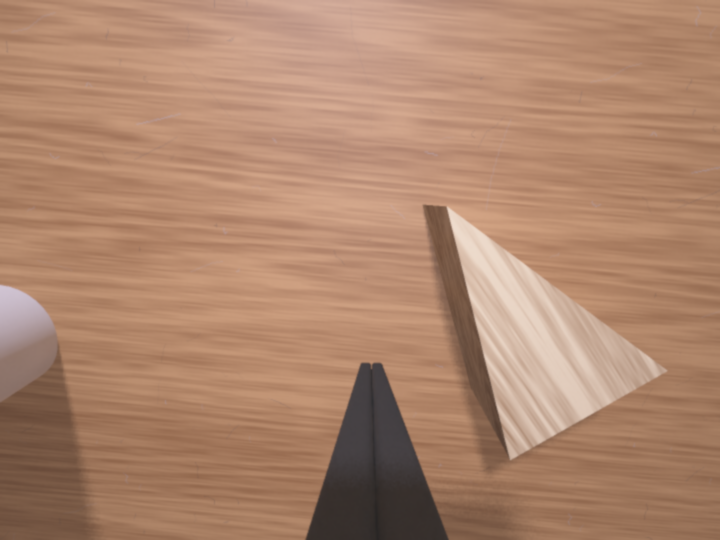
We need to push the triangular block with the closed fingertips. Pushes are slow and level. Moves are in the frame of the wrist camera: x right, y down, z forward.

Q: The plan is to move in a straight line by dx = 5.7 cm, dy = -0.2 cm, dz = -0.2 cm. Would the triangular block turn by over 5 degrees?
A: Yes

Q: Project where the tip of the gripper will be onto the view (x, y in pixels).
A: (512, 374)

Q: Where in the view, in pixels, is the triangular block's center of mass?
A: (513, 326)

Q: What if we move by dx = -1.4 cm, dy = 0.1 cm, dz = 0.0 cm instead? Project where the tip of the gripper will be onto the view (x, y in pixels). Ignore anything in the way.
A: (337, 379)
